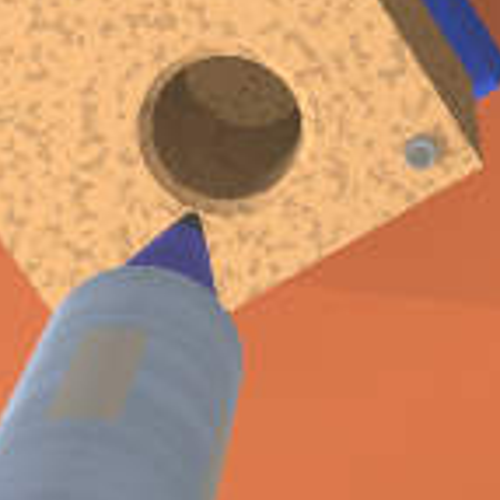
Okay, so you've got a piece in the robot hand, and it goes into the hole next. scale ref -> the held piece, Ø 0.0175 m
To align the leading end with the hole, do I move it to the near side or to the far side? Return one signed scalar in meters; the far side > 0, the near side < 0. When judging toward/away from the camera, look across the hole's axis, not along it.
-0.0015

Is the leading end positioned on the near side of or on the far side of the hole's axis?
Far side

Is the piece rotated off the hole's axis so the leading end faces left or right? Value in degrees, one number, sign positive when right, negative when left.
0

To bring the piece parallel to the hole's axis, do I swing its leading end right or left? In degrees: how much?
0°

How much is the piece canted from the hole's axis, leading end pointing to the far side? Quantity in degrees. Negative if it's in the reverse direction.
0
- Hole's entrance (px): (225, 132)
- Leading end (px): (192, 218)
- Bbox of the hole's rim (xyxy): [149, 58, 301, 204]
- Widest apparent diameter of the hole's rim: 153 px
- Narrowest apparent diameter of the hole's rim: 144 px
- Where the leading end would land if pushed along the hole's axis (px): (218, 141)
